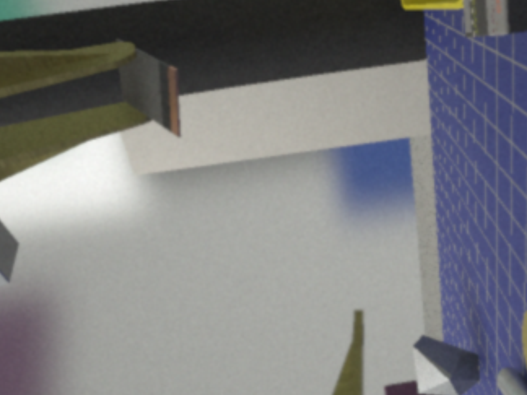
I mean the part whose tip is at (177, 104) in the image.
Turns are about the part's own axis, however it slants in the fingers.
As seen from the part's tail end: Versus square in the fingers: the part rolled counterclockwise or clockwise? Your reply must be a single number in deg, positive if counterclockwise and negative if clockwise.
17
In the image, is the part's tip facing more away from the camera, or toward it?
Toward
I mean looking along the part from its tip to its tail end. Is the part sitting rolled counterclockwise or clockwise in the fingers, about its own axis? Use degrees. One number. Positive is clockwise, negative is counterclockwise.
17
